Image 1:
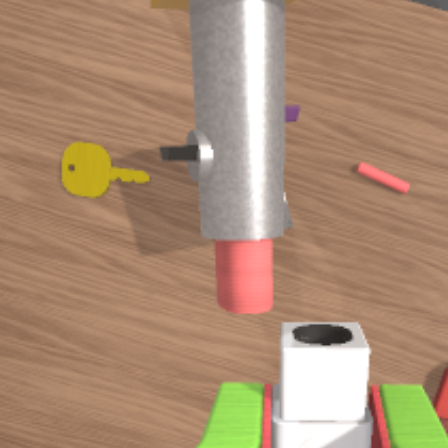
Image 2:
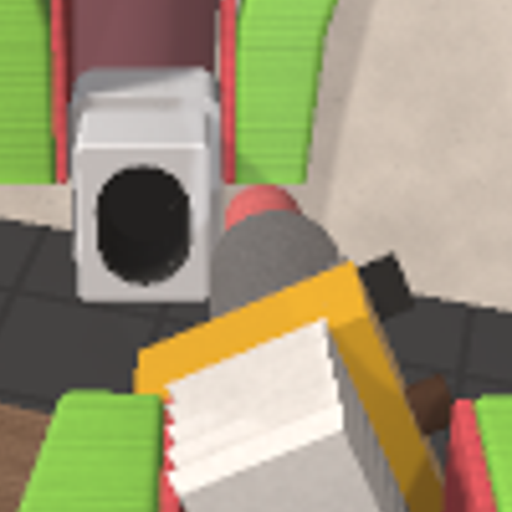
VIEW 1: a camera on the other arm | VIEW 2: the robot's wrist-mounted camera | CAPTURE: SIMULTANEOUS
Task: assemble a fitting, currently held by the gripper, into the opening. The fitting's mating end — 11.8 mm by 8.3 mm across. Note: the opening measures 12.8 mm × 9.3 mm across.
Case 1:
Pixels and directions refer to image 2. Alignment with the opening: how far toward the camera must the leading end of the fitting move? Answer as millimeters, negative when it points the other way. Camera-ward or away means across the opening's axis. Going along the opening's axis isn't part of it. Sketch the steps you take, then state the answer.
Image 2: tip at (269, 233), opening at (143, 226)
Image 1: tip at (244, 306), opening at (322, 334)
Let g be the gap along the axis, d the offset away from image 2's camera, and s the offset to the right in image 2
s ≈ 13.8 mm
In image 2 it looks -0.4 mm out along the axis: 0.36 g + 0.93 d - 0.1 s = -0.4
In image 1 it looks 4.4 mm out along the axis: 0.97 g + 0.26 d - 0.02 s = 4.4
Solving: g = 5.1 mm, d = -0.9 mm
So: -0.9

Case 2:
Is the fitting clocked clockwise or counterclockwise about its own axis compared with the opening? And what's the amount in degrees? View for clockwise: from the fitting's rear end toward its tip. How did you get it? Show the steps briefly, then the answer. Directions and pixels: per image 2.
Across its tip, its midline runs from (235, 247) to (303, 218)
Matched to the opening, that would run from (232, 233) to (305, 233)
So it's rolled about 25° counterclockwise
So: 25° counterclockwise

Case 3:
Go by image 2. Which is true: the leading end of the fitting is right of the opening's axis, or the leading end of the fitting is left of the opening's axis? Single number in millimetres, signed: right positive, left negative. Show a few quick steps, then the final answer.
Tip at (269, 233), opening at (143, 226)
Gap along the axis ≈ 5.1 mm
Pushed straight in, it lands at (267, 216)
Its miss has a component of 123.9 px right
Scale that way ≈ 8.96 px/mm
Offset = 123.9 / 8.96 = 13.8 mm
So: 13.8

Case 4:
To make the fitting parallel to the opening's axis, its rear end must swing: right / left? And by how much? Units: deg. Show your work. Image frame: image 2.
Tip at (269, 233)
50 mm back along its center line: (304, 459)
If it were straight, that would be at (295, 459)
The difference has a component of 9.2 px right
At about 12.28 px/mm, that's 9.2 / 12.28 = 0.7 mm
Its rear end leans asin(0.7 / 50) = 1° that way, so its tip points left
So: 1° left

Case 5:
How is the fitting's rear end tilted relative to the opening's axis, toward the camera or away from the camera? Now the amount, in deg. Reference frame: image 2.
0°
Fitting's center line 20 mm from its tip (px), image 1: (241, 180)
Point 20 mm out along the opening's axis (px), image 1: (327, 214)
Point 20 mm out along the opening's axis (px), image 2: (138, 299)
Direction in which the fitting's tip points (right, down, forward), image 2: [-0.02, -0.56, 0.83]
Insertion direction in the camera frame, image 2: [0.00, -0.56, 0.83]
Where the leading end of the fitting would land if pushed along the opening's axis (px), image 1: (245, 335)

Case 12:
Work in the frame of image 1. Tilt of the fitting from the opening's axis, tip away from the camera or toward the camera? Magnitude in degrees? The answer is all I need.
0°

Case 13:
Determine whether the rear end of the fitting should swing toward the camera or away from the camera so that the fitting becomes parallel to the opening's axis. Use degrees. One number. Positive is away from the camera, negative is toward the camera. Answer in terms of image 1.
0
